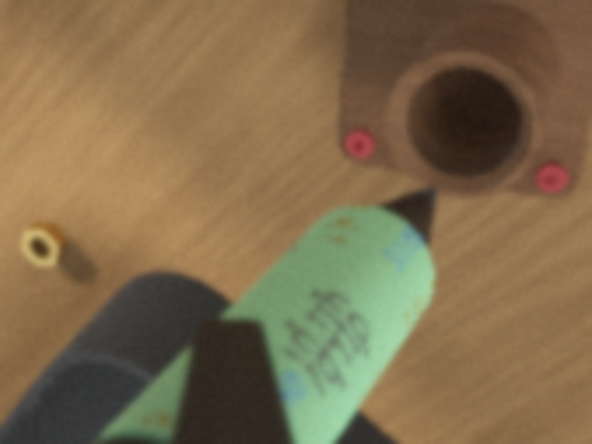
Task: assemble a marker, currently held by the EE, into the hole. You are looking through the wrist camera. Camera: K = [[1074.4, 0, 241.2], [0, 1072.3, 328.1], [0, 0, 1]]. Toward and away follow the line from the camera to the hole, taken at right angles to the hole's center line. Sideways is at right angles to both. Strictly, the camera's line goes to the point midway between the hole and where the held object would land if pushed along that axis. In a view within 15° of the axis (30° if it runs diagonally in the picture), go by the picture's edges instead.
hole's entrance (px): (461, 127)
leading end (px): (431, 191)
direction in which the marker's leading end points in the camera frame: [0.43, -0.45, 0.78]
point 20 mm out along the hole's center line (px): (435, 174)
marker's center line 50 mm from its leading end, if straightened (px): (337, 367)
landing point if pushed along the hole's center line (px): (463, 132)
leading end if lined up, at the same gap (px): (429, 186)
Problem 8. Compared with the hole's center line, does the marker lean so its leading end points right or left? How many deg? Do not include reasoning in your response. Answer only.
right, 5°
